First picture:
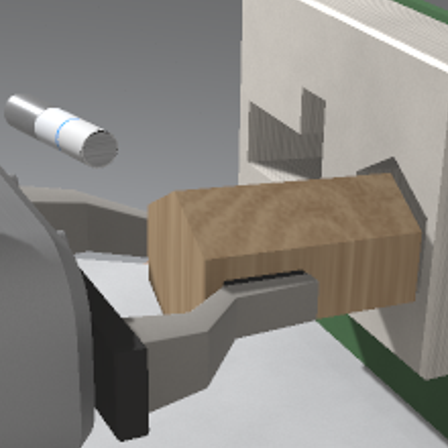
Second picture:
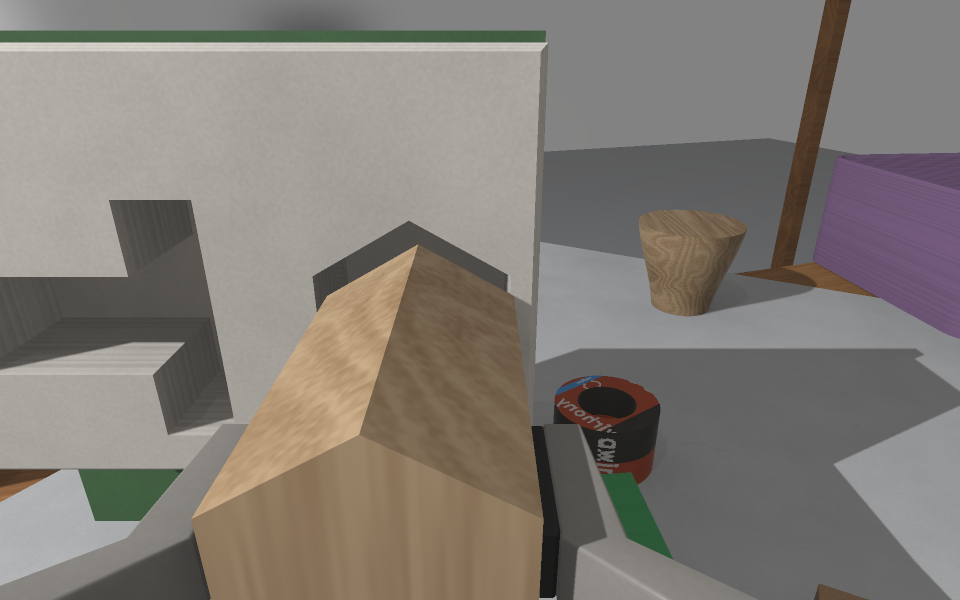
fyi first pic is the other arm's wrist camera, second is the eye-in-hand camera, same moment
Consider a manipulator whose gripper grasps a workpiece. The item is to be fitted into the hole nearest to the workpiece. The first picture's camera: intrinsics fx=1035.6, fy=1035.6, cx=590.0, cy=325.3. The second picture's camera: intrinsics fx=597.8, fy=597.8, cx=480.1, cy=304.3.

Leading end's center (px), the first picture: (384, 242)
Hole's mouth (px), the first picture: (387, 230)
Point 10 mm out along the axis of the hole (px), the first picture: (353, 234)
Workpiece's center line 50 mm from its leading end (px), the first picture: (200, 266)
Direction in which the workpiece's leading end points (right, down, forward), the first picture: [0.75, -0.17, 0.64]
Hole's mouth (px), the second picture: (414, 327)
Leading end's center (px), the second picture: (422, 343)
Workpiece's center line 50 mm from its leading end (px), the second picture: (383, 547)
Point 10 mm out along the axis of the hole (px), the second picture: (408, 352)
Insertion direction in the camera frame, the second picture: [0.00, -0.40, 0.92]
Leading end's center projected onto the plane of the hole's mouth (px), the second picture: (423, 340)
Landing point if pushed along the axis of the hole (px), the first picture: (389, 241)
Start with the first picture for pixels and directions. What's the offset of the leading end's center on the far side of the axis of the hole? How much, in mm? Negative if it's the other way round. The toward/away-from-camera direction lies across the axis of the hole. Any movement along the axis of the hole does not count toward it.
-0.4
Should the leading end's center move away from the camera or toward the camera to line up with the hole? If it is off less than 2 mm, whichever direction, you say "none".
none
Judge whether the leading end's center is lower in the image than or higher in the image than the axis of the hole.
Lower
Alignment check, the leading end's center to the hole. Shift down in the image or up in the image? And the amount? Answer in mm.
Up, 3.1 mm
